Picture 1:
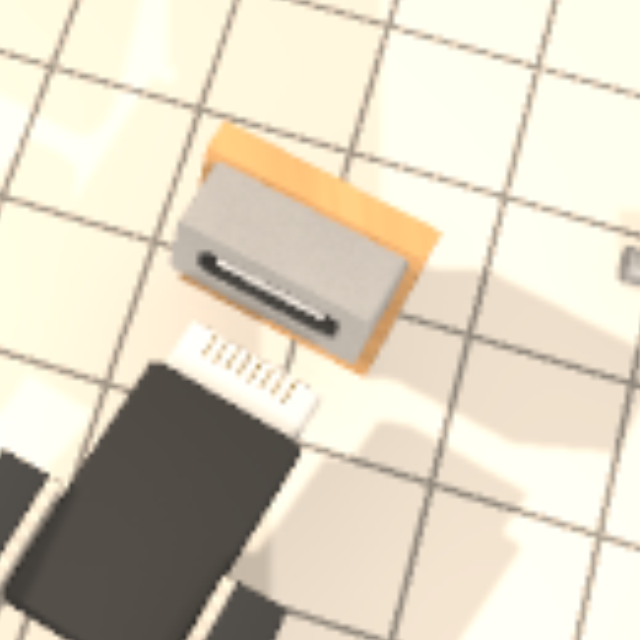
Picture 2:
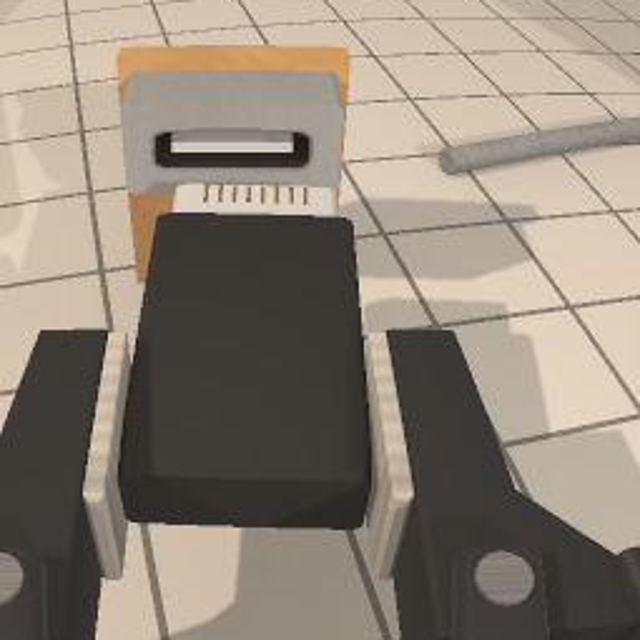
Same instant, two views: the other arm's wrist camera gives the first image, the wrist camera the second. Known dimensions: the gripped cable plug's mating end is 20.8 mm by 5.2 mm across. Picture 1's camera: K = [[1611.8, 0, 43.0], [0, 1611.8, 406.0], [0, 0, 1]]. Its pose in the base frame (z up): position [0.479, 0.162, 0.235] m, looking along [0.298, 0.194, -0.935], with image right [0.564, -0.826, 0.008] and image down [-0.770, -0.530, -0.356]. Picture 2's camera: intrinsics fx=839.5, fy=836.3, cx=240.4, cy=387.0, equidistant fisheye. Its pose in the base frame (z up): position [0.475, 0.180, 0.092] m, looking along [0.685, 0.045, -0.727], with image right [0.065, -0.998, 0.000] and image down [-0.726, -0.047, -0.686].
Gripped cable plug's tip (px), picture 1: (255, 362)
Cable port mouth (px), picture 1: (267, 294)
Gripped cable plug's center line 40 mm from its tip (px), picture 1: (101, 605)
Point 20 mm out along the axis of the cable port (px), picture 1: (196, 410)
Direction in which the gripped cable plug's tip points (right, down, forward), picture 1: [0.54, -0.81, 0.24]
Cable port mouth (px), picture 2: (231, 150)
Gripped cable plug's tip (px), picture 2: (256, 200)
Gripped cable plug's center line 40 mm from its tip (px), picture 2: (245, 452)
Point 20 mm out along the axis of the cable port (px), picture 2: (229, 235)
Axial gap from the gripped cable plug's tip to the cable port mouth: 9 mm
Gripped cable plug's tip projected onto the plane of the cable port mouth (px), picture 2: (255, 165)
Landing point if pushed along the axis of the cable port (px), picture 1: (285, 312)
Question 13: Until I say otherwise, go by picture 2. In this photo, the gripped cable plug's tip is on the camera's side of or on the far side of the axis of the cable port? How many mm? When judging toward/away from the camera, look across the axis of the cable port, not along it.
Far side, 2 mm
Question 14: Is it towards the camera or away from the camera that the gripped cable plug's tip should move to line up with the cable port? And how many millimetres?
Towards, 2 mm
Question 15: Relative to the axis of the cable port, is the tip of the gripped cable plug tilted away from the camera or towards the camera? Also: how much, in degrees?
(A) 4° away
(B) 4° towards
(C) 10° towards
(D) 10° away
B
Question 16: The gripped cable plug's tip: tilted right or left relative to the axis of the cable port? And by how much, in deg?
Right, 2°
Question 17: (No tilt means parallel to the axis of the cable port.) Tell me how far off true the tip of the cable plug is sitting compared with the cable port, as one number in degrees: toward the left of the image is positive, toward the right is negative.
-2°
